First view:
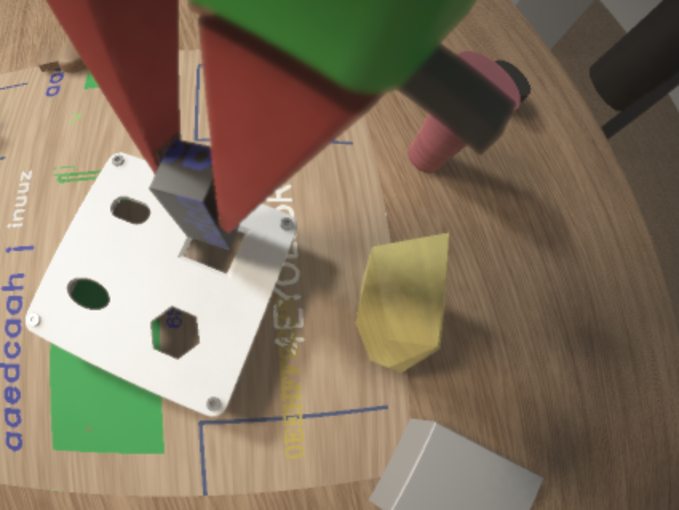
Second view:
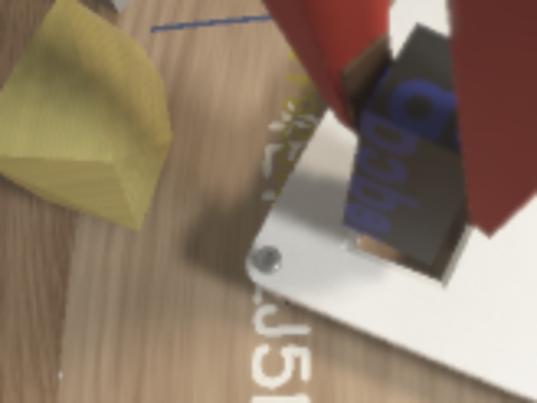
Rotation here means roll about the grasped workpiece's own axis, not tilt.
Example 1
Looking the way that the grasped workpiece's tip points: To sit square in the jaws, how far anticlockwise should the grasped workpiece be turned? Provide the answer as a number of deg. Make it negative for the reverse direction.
-19

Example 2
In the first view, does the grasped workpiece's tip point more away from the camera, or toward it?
Away

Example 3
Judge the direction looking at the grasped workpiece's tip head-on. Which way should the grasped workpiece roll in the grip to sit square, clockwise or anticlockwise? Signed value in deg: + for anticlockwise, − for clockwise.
+19
